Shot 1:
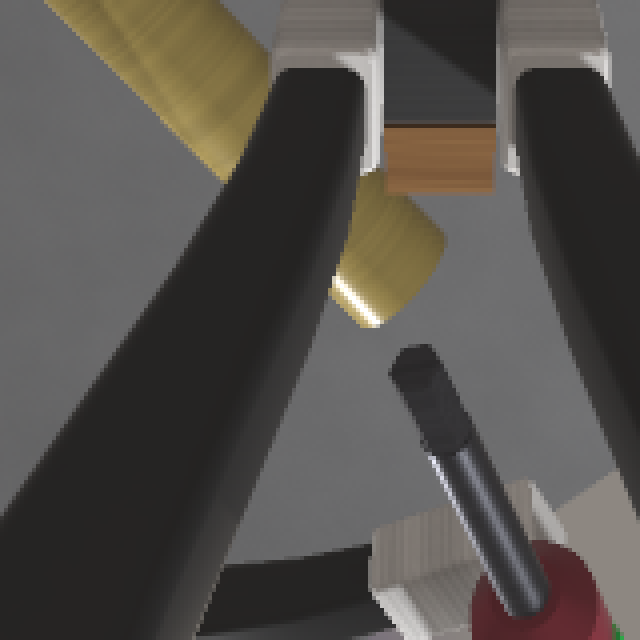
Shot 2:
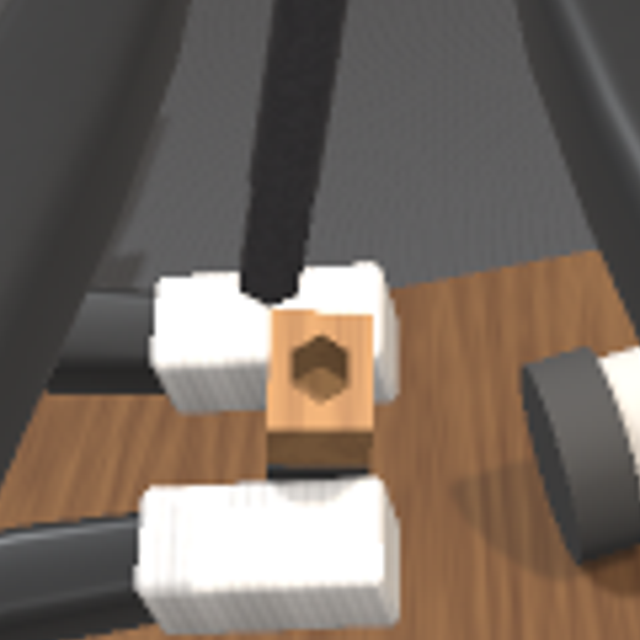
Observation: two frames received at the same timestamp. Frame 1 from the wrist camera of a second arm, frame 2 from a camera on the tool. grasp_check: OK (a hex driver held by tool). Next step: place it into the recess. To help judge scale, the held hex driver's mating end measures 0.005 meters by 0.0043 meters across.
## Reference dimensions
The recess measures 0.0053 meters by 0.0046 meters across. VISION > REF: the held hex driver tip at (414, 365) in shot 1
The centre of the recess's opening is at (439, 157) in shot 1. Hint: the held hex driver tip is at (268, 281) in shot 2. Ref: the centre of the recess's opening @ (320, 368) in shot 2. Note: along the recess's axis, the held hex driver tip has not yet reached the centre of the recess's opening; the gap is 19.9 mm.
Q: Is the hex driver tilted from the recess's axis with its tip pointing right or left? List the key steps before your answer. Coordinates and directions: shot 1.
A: Tip at (414, 365)
30 mm back along its center line: (504, 550)
If it were straight, that would be at (416, 590)
The difference has a component of 89.1 px right
At about 10.44 px/mm, that's 89.1 / 10.44 = 8.5 mm
Its tail end leans asin(8.5 / 30) = 16° that way, so its tip points left
Answer: Left
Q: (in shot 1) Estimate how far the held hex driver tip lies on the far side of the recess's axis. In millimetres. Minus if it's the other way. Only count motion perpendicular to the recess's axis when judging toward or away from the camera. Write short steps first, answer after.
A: Shot 1: tip at (414, 365), recess at (439, 157)
Shot 2: tip at (268, 281), recess at (320, 368)
Let g be the gap along the axis, d the offset away from shot 1's camera, and s the offset to the right in shot 1
s ≈ -2.3 mm
In shot 1 it looks 17.2 mm out along the axis: 0.73 g - 0.68 d - 0.01 s = 17.2
In shot 2 it looks -3.9 mm across the axis (right is positive): 1.0 d - 0.01 s = -3.9
Solving: g = 19.9 mm, d = -3.9 mm
Answer: -3.9
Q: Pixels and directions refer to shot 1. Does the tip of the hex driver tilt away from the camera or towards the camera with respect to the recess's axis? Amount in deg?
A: 6° towards
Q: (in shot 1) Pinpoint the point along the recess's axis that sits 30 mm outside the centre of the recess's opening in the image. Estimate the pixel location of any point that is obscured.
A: (439, 407)
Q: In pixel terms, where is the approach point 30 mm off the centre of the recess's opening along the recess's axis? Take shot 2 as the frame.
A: (326, 183)
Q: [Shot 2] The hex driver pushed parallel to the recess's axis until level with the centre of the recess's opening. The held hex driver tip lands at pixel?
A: (269, 398)
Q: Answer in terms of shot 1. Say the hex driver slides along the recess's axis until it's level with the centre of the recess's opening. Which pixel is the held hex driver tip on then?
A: (412, 192)
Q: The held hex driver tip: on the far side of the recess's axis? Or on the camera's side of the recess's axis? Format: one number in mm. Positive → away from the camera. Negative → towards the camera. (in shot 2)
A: -2.2
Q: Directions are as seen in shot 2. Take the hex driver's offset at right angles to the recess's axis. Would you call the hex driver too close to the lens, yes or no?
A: Yes
